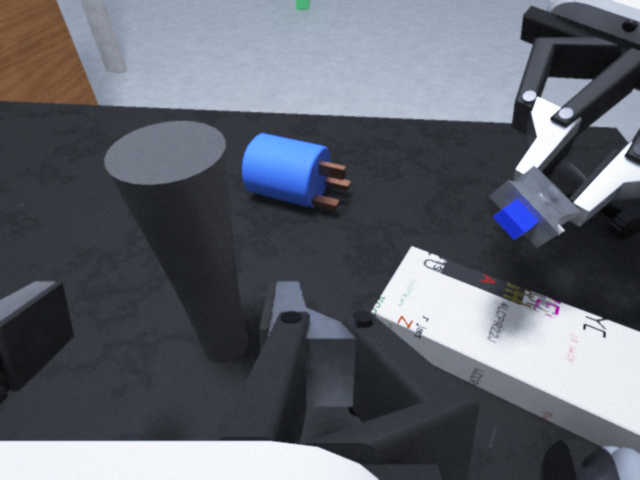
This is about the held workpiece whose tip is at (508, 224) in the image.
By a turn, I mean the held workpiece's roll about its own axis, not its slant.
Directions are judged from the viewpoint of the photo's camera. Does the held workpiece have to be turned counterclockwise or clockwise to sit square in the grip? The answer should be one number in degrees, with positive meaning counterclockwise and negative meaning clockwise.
16.4
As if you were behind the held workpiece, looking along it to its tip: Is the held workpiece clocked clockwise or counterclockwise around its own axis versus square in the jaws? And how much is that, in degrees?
Counterclockwise, 16.4 degrees
